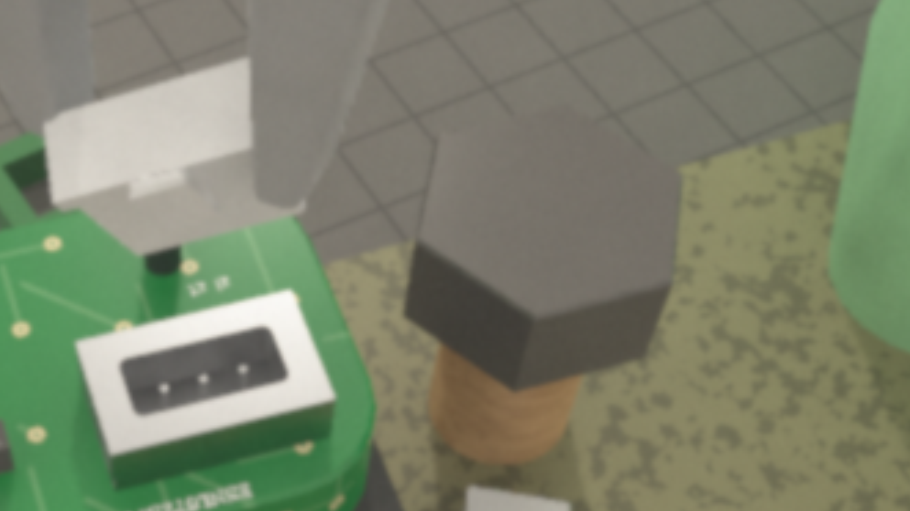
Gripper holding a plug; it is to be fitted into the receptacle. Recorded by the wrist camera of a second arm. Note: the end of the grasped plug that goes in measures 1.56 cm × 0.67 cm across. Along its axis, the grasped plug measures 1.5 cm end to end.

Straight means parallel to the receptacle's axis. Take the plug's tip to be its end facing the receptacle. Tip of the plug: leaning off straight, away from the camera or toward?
Away
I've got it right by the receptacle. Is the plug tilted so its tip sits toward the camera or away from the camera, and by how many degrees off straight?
Tip away from the camera, 21°
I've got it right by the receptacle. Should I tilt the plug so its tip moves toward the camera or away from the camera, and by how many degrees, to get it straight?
Tip toward the camera, 21°
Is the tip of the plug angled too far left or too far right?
Too far right
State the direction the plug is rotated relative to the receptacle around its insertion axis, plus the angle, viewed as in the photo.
clockwise, 13°
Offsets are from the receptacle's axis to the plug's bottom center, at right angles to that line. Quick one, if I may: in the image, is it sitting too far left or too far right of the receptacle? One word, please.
right
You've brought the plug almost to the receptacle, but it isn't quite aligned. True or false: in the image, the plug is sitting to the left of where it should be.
False
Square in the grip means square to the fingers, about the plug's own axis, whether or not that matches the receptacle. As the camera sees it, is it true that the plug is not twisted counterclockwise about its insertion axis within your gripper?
No
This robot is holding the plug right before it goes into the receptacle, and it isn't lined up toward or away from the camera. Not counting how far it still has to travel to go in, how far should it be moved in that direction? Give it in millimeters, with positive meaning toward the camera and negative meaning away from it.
-3 mm
